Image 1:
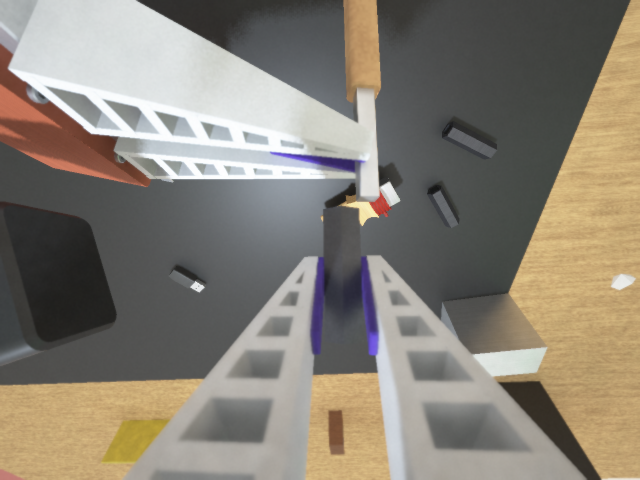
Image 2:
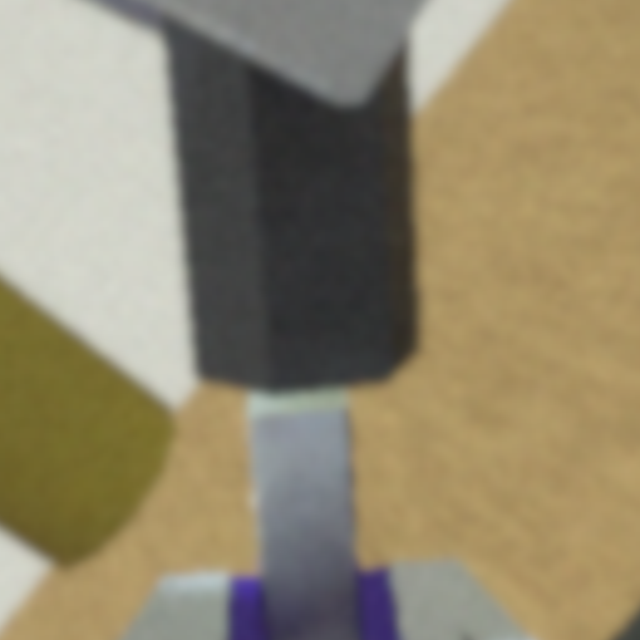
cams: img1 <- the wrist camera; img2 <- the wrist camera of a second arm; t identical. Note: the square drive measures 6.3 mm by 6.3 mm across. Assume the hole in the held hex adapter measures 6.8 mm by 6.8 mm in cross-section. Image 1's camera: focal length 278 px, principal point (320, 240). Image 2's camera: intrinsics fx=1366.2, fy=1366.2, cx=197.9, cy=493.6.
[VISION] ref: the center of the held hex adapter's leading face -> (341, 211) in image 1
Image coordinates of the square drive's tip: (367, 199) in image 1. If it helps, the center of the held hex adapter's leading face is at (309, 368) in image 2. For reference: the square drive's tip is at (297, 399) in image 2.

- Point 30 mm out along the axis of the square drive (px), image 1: (371, 291)
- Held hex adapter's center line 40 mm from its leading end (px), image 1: (344, 338)
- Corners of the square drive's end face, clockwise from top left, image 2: (248, 390), (345, 383), (350, 408), (247, 416)
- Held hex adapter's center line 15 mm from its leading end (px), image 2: (291, 93)
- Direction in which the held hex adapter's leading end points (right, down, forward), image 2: [0.09, 0.94, 0.32]
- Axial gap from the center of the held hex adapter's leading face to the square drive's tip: 4.1 mm
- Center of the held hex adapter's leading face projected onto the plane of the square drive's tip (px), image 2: (313, 437)
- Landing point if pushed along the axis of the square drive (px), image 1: (340, 199)

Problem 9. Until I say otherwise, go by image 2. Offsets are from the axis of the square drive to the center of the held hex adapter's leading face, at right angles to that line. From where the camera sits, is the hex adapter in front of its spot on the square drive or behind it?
in front

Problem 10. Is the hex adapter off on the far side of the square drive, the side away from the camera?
No

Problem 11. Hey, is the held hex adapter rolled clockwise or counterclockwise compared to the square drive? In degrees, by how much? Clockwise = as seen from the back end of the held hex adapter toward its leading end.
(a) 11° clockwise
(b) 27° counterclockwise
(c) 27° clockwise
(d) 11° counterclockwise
d

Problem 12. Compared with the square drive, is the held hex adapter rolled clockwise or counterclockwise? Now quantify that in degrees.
Counterclockwise, 11°
